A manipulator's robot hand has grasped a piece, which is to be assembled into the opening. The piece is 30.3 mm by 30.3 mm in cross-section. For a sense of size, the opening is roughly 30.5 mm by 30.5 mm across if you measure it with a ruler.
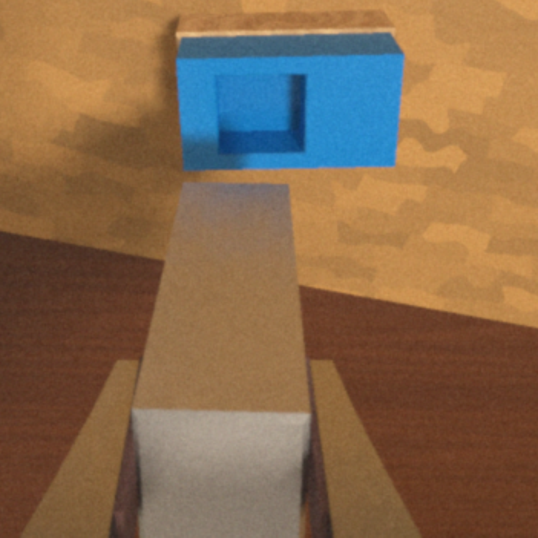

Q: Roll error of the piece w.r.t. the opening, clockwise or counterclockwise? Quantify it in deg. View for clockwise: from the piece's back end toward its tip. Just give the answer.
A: clockwise, 1.4°
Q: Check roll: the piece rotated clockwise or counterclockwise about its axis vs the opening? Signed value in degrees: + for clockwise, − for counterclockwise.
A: 1.4
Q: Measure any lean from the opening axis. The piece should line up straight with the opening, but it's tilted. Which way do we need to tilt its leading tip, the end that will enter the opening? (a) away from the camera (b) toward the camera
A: b
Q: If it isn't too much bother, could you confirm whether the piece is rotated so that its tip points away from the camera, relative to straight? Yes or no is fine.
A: Yes
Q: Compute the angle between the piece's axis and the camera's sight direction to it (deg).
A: 32.0°
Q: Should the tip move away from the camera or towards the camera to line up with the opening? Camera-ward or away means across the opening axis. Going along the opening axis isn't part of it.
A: towards
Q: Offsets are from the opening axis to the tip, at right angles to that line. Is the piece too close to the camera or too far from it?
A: Too far
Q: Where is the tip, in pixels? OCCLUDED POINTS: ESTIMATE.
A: [235, 226]
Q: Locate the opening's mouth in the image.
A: [261, 116]
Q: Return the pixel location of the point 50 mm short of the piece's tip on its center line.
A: [228, 349]
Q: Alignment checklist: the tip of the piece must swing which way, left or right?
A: left
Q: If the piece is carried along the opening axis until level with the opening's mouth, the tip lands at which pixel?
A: [235, 152]
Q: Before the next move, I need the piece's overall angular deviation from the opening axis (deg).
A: 5.0°
